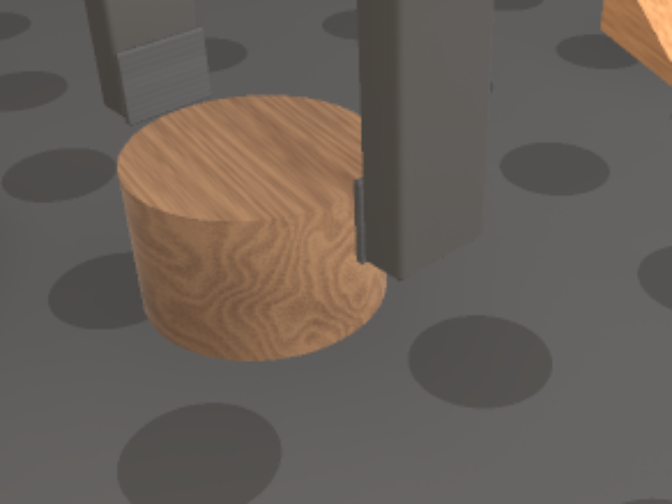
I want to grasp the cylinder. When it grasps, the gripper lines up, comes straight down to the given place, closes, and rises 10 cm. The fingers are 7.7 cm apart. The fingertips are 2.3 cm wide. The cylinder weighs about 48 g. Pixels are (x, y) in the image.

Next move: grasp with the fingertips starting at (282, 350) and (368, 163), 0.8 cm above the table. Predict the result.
It's held firmly, and lifts cleanly.
